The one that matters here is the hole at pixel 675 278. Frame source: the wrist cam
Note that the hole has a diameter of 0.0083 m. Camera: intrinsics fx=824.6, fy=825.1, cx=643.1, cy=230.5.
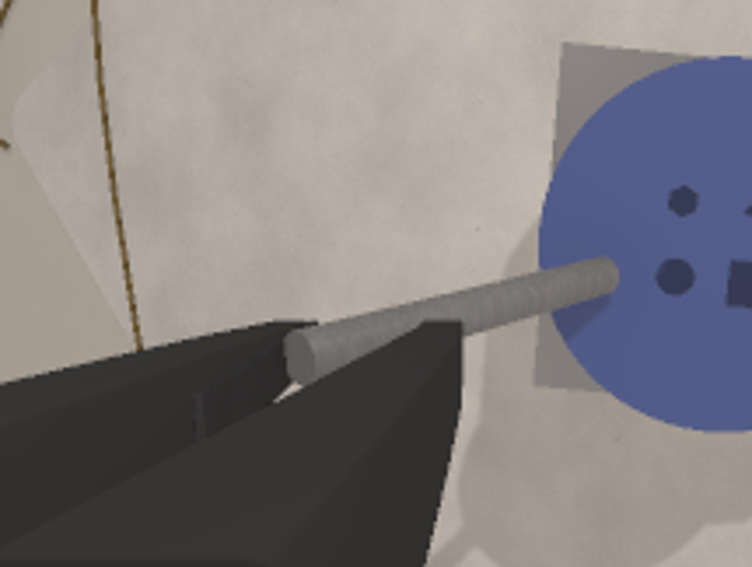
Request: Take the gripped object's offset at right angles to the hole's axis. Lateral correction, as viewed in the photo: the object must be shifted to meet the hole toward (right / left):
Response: Right
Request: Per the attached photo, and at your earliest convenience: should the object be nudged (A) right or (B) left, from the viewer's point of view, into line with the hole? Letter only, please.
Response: A
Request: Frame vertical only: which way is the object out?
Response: Toward the top
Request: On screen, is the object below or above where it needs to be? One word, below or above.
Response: above
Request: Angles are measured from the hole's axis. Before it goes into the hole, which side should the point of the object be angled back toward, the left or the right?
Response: It should be angled back toward the left.
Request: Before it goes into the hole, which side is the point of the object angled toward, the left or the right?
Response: It's angled toward the right.
